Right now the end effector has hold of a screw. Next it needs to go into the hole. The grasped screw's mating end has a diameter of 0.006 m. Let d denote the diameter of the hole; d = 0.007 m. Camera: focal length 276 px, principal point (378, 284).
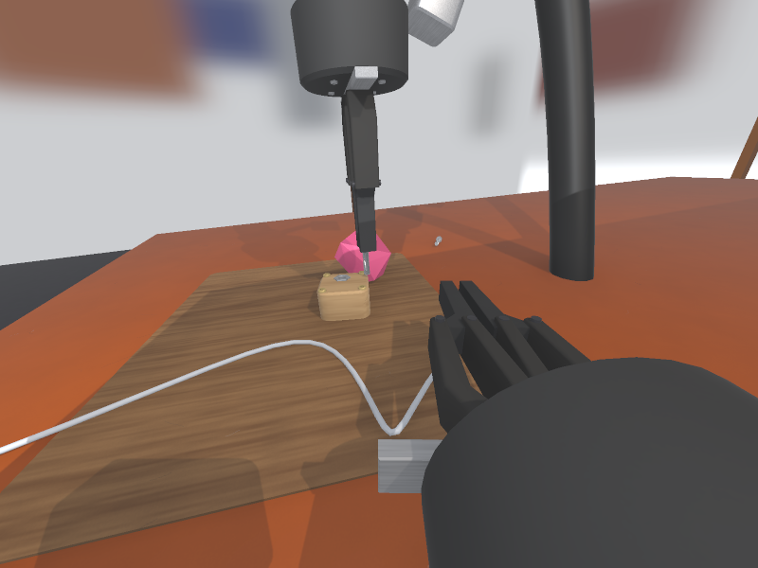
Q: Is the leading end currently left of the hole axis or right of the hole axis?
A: Right

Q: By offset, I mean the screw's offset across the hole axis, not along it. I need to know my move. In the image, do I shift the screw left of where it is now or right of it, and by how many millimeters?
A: Left of it, 24.5 mm

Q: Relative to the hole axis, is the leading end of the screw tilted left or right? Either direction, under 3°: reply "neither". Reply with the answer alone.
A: neither

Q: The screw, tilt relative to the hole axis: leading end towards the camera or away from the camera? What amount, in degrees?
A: Can't tell exactly from this view: somewhere between 12.0° towards and 17.0° away. A closer look or another angle would help.
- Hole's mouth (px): (341, 277)
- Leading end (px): (367, 273)
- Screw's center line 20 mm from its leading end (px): (365, 254)
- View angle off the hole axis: 67.6°
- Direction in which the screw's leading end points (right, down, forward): [0.05, 0.91, 0.41]
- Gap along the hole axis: 0.0016 m
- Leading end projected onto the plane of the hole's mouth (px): (367, 275)
